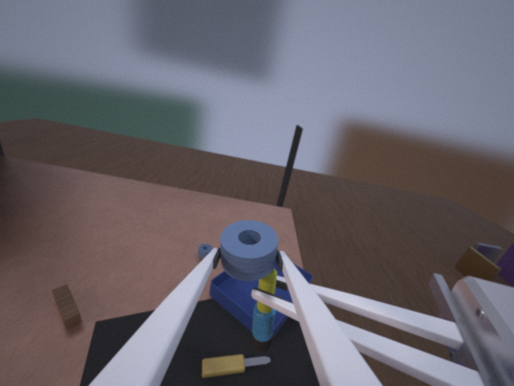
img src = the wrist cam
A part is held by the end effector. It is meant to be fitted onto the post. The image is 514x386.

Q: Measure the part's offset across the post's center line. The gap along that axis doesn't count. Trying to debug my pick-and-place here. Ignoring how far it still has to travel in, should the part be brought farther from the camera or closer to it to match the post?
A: Farther

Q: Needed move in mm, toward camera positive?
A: -3 mm

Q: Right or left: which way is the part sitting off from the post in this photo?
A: left

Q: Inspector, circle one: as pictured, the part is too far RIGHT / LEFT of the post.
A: Left

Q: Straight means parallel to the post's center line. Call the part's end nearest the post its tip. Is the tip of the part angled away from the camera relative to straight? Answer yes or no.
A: yes

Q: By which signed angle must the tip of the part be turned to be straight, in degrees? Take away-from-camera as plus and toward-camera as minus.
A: -7°
